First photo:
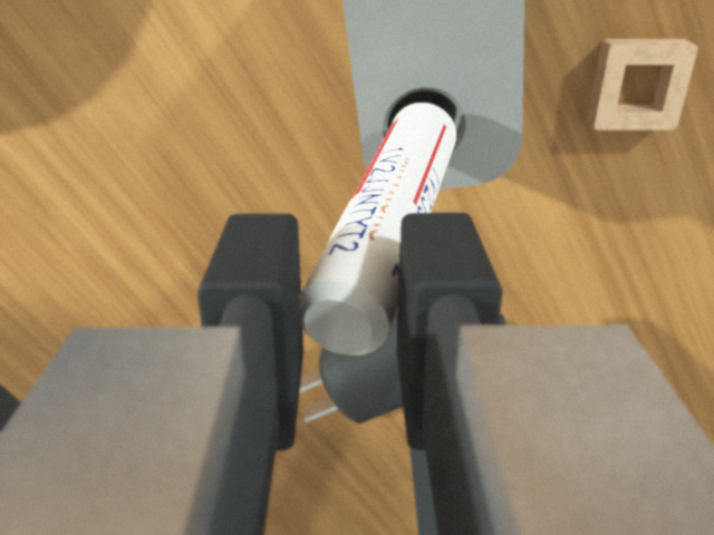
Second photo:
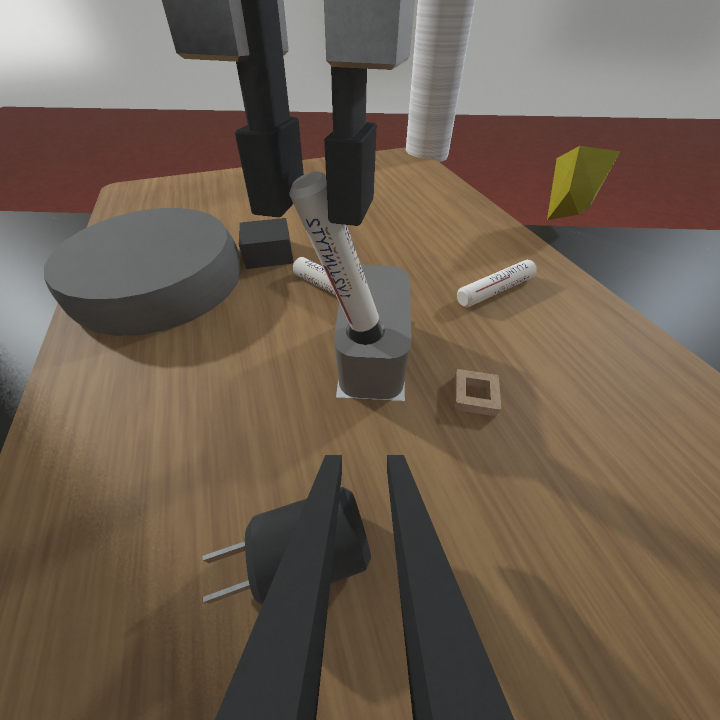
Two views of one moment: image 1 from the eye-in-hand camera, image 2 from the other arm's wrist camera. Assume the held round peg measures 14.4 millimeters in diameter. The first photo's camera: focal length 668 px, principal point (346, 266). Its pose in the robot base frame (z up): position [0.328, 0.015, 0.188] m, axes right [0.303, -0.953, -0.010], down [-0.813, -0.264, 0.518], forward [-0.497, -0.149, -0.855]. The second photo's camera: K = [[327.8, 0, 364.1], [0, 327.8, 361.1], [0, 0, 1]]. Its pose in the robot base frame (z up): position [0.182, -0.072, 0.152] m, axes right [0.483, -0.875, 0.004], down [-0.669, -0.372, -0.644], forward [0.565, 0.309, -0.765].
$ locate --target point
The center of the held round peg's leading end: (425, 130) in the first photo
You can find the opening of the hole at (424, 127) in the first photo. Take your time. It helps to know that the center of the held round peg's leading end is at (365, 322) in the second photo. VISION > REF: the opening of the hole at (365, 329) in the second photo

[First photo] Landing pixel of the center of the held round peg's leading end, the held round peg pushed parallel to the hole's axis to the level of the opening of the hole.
(423, 123)

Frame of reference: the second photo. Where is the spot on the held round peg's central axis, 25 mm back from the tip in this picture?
(349, 283)

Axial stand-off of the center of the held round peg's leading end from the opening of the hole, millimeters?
3.9 mm

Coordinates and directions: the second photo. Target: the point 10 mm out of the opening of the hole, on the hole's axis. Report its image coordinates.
(365, 315)

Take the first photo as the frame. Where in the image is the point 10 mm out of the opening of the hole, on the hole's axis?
(428, 146)

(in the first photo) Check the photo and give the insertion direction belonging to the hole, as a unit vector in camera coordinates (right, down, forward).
[0.00, -0.58, 0.82]

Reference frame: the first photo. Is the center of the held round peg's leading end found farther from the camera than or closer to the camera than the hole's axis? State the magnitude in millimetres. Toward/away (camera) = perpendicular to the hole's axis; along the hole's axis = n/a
1.0 mm closer

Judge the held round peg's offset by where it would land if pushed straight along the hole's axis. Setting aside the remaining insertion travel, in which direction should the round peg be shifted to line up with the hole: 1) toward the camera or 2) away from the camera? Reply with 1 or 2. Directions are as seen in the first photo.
2

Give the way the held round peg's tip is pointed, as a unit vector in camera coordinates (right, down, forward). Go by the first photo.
[0.28, -0.58, 0.77]

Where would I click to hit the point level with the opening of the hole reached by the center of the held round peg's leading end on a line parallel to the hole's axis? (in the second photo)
(365, 328)

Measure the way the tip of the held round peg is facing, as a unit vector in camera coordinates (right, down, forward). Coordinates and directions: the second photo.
[0.28, 0.58, 0.76]

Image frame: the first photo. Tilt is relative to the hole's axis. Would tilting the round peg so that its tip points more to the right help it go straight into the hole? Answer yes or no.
no

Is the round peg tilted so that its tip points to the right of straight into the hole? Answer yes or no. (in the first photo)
yes
